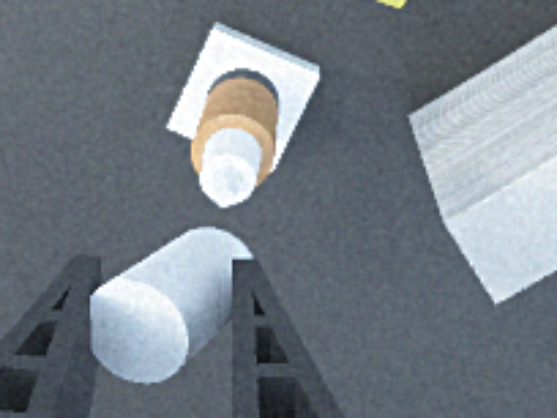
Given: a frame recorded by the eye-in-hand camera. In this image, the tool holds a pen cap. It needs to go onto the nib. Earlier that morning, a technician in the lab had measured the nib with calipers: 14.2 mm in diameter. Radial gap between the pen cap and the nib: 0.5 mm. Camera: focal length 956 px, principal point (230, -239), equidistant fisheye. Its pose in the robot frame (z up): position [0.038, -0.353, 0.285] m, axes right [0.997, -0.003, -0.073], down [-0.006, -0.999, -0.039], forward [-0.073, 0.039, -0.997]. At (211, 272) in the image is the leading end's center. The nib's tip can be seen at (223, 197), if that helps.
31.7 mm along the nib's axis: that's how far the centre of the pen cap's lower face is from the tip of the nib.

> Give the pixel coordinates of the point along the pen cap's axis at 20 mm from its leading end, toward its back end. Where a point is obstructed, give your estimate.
(169, 305)
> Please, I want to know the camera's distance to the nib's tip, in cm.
22.0 cm
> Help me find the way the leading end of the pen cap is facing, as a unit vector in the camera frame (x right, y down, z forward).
[0.35, 0.18, 0.92]
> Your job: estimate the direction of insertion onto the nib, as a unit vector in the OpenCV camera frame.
[0.07, 0.04, 1.00]
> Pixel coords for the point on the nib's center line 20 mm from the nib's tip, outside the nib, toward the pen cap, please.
(216, 236)
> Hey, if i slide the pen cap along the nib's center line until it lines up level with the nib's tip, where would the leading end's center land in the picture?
(224, 207)
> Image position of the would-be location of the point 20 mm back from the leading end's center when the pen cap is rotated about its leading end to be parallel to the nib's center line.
(201, 324)
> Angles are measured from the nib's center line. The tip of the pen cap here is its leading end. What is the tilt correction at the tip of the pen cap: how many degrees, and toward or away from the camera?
5.9° toward the camera
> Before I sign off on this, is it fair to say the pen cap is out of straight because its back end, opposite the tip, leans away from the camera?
No
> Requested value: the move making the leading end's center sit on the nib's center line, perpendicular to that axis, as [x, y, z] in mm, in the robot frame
[-0.2, 2.4, 0.0]
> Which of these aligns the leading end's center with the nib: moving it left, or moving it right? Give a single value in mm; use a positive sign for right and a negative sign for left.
-0.6
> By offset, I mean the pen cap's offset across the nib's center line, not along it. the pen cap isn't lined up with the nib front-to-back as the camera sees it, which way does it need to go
forward, toward the camera
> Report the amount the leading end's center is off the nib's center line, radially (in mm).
2.4
